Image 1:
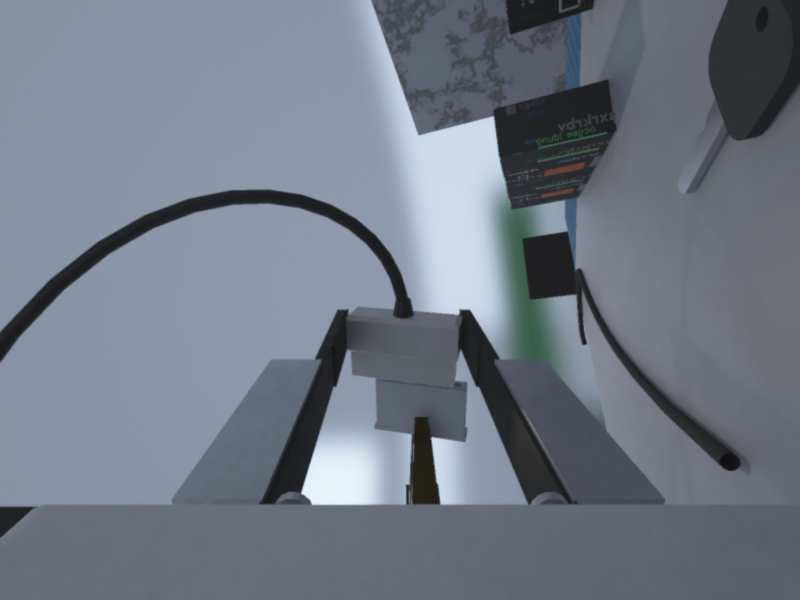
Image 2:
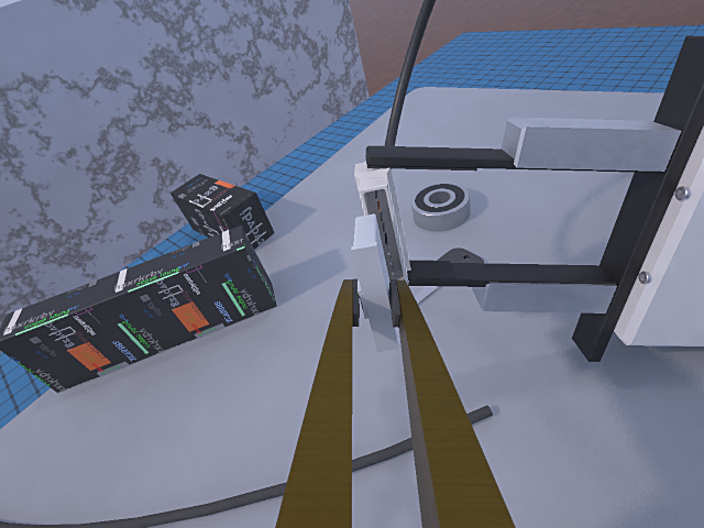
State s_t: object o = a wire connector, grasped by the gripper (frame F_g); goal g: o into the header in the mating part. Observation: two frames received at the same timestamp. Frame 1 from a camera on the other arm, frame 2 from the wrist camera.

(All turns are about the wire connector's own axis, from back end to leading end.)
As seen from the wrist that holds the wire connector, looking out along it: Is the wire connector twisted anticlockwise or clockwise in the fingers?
Anticlockwise
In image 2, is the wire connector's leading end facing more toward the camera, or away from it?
Away
